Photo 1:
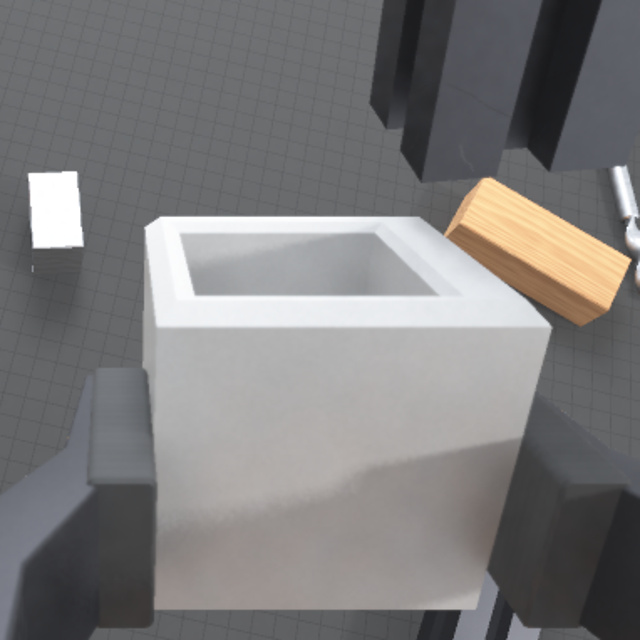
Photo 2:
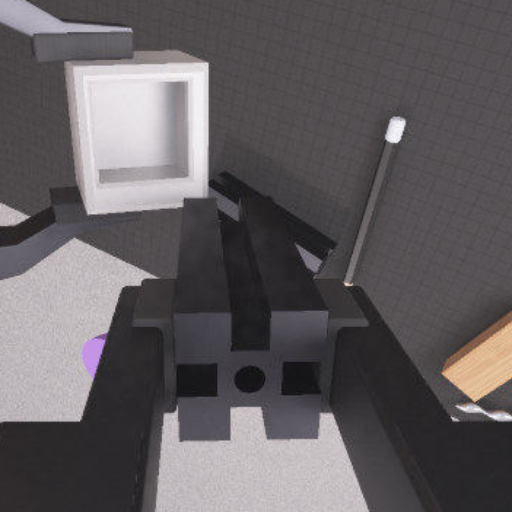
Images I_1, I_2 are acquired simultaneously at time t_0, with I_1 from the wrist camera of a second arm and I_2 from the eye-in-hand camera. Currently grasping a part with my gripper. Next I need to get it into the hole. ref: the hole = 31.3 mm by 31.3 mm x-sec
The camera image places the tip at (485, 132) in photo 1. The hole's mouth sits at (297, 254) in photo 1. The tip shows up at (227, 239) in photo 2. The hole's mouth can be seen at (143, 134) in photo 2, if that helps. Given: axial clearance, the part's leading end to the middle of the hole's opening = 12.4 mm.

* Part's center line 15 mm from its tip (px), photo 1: (508, 36)
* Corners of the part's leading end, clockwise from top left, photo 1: (369, 103), (540, 89), (625, 166), (421, 183)
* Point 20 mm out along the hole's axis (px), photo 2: (155, 147)
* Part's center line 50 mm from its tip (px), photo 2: (235, 291)
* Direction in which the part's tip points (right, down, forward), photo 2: [-0.01, -0.44, 0.90]
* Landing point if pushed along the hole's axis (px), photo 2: (217, 228)
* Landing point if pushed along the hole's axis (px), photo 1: (470, 207)
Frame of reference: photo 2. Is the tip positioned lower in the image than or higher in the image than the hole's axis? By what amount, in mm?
Lower, 35 mm
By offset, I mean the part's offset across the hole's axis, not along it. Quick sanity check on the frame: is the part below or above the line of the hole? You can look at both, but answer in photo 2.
Below
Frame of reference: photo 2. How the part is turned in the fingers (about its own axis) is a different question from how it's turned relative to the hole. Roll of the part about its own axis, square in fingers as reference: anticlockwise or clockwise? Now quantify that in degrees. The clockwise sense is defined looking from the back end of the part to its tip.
Anticlockwise, 1 deg
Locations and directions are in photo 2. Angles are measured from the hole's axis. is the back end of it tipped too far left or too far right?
left
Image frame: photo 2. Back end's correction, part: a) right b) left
a
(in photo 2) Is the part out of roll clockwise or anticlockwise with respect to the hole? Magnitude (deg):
Anticlockwise, 1 deg
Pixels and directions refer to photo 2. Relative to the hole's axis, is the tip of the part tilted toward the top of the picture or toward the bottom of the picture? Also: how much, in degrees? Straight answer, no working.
Down, 5 deg
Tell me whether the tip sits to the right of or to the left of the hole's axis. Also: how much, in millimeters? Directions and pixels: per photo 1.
Right, 24 mm
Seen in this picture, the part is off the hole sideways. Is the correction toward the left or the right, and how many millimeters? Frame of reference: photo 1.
Toward the left, 24 mm
